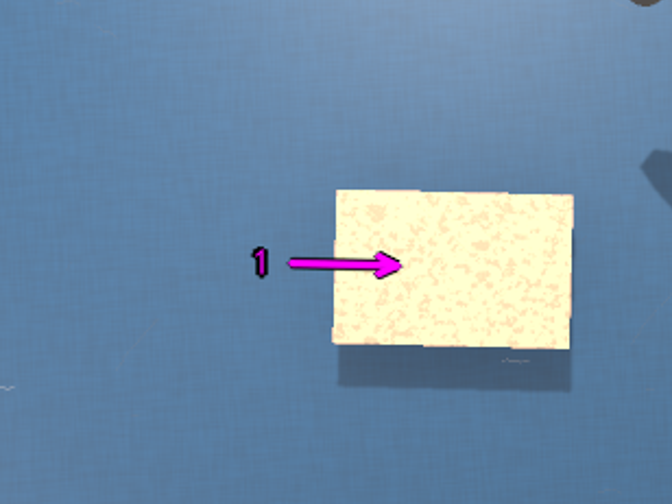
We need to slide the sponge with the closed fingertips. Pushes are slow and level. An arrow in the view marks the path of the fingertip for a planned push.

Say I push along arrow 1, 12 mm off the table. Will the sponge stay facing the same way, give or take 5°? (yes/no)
yes
